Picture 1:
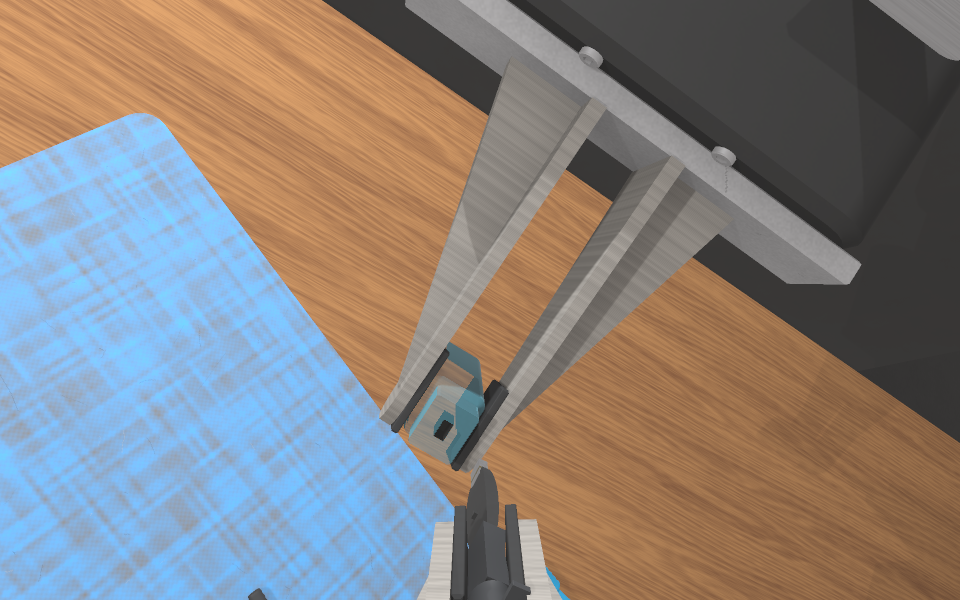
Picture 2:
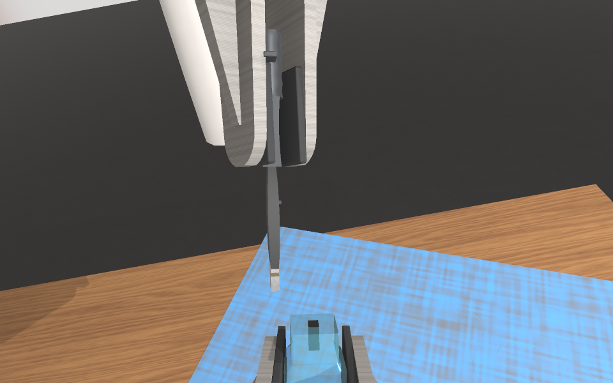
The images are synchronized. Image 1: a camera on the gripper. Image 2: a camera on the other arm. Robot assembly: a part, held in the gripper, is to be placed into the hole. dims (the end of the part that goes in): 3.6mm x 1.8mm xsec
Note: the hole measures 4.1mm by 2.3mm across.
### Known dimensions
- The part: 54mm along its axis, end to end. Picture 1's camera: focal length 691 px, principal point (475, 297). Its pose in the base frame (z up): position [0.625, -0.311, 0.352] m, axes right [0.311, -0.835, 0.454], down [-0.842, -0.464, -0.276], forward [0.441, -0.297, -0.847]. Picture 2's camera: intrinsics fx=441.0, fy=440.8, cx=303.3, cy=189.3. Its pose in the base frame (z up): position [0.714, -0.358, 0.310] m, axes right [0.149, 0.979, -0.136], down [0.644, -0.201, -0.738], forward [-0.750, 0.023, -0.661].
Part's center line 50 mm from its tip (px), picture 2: (267, 54)

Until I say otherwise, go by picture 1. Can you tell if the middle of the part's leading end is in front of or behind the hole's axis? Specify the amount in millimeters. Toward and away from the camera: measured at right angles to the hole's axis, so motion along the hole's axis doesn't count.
Behind, 4 mm

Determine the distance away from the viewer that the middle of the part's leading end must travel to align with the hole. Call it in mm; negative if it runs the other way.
-4

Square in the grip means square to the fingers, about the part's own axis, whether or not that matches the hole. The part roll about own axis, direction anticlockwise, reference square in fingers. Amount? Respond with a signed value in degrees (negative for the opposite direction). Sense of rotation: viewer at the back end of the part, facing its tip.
-28
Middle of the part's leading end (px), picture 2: (274, 289)

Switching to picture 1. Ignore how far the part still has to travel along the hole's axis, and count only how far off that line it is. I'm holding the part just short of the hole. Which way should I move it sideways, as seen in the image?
Left.

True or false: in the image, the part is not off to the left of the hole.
True
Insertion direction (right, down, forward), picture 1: [-0.03, -0.20, 0.98]
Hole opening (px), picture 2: (313, 323)
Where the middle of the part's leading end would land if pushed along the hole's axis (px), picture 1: (477, 450)
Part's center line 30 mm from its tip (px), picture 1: (485, 557)
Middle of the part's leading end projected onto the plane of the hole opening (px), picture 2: (275, 324)
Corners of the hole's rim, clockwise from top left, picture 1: (444, 419), (453, 425), (443, 441), (433, 435)
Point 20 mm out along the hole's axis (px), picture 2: (311, 232)
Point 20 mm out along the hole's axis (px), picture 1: (441, 475)
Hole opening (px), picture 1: (443, 430)
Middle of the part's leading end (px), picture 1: (478, 467)
